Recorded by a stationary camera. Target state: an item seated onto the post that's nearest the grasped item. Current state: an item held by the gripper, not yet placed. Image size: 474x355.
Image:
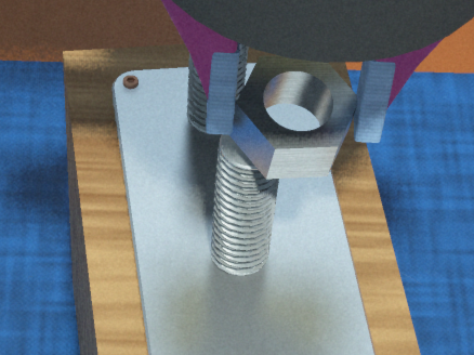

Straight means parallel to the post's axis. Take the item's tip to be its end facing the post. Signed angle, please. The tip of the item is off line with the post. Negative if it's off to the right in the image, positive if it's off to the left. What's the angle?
5°
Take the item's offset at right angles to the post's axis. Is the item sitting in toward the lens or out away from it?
out
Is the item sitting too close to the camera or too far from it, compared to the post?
Too far
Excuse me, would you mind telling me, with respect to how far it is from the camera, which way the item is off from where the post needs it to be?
Too far from the camera
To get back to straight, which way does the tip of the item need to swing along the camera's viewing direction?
Toward the camera
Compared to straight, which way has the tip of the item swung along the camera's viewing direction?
Away from the camera
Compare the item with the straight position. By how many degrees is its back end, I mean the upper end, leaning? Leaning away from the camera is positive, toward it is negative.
-8°
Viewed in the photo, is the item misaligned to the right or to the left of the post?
Right
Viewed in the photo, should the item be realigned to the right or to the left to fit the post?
Left
